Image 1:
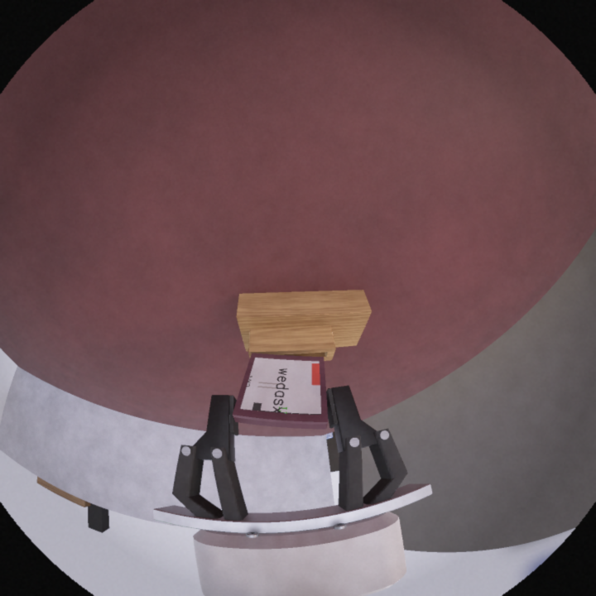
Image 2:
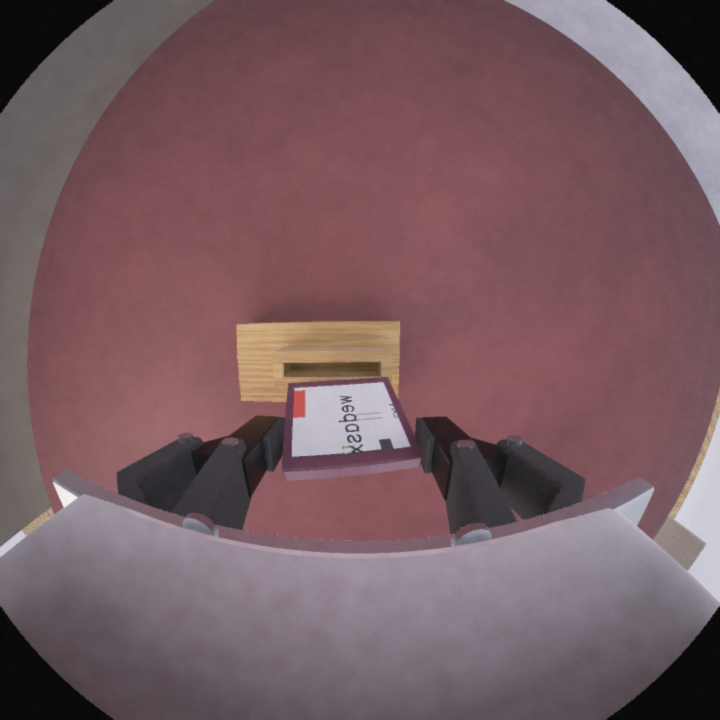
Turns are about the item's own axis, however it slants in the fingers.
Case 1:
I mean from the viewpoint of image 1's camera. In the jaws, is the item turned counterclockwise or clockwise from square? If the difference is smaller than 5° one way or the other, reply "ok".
ok
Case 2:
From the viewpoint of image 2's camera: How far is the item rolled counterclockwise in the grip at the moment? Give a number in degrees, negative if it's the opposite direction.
-1.8
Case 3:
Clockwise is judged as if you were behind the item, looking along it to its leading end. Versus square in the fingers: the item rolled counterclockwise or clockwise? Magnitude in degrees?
1.8° clockwise
